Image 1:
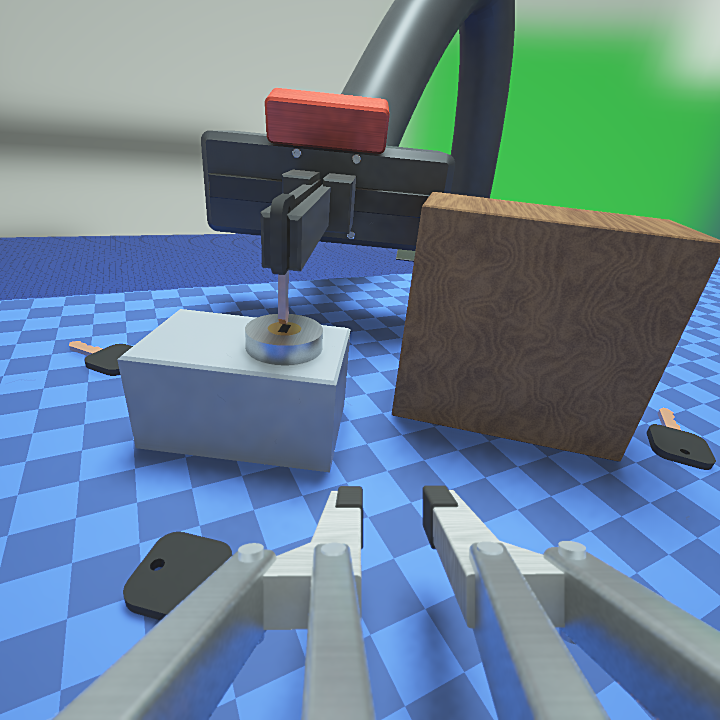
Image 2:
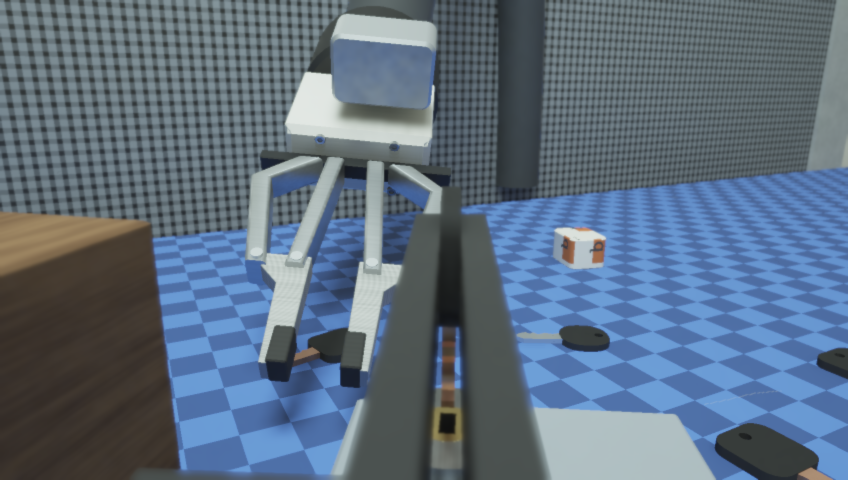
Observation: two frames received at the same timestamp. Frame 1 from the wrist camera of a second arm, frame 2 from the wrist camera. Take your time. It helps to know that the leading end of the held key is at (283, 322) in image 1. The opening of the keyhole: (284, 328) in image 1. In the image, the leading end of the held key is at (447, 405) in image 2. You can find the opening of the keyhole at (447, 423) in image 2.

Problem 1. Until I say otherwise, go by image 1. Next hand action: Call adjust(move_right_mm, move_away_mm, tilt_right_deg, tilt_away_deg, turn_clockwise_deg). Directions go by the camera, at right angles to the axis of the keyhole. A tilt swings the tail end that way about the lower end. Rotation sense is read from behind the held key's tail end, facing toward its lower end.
adjust(0.4, 1.9, 0, 0, 2)
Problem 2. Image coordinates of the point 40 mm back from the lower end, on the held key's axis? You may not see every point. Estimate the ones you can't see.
(283, 214)
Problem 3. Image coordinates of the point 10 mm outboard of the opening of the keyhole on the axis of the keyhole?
(284, 304)
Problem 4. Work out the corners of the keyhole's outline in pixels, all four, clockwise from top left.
(282, 324), (291, 325), (286, 333), (277, 331)
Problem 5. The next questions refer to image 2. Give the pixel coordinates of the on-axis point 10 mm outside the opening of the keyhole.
(448, 380)
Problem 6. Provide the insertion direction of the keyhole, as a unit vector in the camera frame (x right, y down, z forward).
[0.00, 0.96, 0.26]
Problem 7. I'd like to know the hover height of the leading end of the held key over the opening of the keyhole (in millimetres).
3.2 mm
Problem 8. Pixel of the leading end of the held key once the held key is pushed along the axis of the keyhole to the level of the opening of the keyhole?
(447, 418)
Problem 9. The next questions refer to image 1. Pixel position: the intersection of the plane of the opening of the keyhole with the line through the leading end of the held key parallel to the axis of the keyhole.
(283, 330)
